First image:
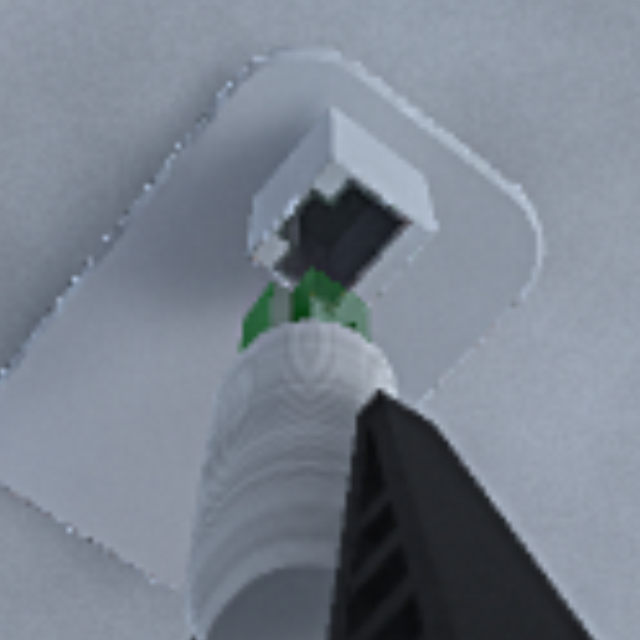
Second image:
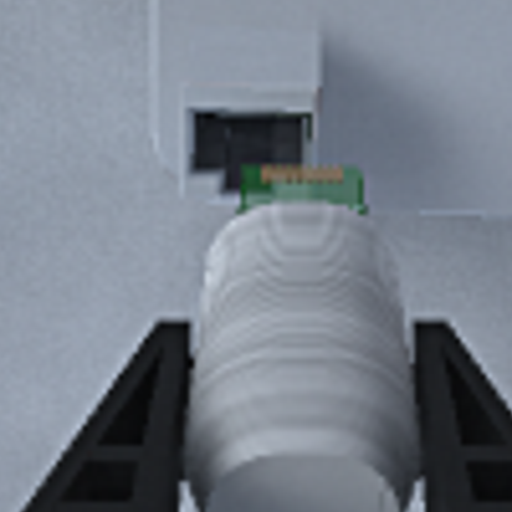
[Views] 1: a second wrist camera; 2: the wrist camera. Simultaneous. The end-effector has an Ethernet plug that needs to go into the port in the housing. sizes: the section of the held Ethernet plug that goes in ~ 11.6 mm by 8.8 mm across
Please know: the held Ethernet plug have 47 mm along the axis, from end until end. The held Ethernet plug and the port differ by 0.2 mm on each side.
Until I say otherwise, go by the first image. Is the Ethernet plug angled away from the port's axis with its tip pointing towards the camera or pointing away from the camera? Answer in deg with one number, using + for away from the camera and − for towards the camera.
0
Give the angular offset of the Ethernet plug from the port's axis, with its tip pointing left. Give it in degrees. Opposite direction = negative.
0
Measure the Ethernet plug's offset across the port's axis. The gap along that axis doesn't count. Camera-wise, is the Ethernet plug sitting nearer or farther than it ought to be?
farther
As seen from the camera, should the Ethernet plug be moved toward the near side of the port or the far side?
near
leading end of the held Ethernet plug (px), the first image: [305, 326]
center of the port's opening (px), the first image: [341, 245]
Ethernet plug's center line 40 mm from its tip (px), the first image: [299, 577]
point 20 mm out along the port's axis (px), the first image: [344, 329]
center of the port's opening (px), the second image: [249, 144]
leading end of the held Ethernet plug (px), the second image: [302, 194]
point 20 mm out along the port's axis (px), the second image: [241, 236]
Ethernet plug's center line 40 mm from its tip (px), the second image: [302, 451]
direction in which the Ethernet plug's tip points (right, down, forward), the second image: [0.00, -0.42, 0.91]
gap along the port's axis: 11 mm
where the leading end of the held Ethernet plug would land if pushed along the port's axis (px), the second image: [302, 148]
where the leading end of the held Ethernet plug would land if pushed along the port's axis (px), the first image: [306, 282]
